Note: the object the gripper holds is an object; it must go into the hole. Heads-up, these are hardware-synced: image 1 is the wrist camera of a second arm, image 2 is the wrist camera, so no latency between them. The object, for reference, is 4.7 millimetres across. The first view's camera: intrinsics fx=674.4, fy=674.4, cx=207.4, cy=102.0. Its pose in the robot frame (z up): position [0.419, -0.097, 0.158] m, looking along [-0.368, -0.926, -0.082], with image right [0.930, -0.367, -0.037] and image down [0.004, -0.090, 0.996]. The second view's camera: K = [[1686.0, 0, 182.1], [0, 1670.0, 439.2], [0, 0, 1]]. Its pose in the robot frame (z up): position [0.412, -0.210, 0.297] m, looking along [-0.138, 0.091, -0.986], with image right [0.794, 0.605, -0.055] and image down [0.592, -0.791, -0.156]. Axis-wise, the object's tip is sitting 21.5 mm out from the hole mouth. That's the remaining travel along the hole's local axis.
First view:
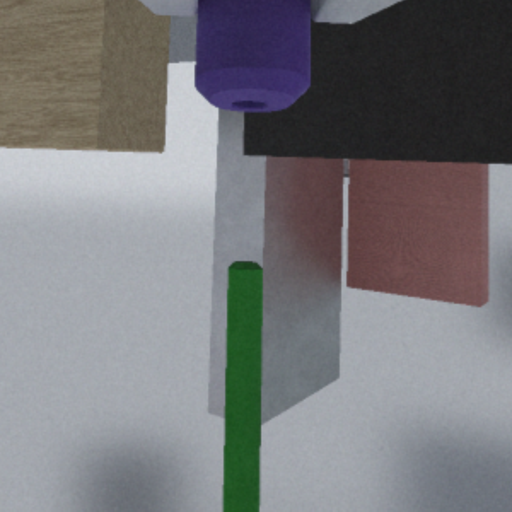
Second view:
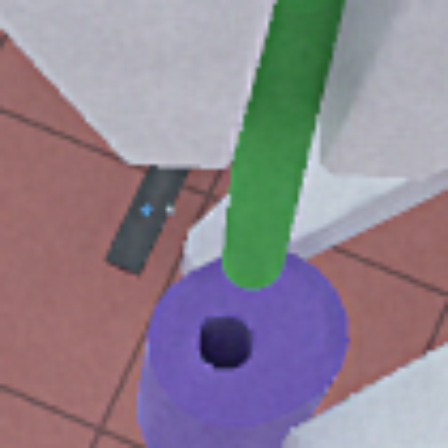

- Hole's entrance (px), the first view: [249, 105]
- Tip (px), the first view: [245, 262]
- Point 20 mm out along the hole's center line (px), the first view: [245, 250]
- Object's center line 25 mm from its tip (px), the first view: [242, 461]
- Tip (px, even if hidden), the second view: [252, 262]
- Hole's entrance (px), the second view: [226, 341]
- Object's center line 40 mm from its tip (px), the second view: [288, 48]
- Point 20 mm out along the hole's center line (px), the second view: [250, 269]
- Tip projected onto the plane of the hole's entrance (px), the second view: [226, 341]
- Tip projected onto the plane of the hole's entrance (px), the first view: [249, 105]

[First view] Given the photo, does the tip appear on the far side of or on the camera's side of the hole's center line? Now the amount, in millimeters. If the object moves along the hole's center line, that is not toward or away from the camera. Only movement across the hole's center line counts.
0 mm

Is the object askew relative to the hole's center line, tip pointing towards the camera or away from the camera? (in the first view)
Towards

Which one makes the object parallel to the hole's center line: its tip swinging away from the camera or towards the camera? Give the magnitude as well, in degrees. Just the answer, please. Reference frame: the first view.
Away, 4.3°

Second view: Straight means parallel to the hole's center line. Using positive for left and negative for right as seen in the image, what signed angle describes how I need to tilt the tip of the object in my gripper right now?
2.5°

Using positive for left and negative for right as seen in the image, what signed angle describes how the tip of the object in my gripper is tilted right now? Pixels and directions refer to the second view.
-2.5°
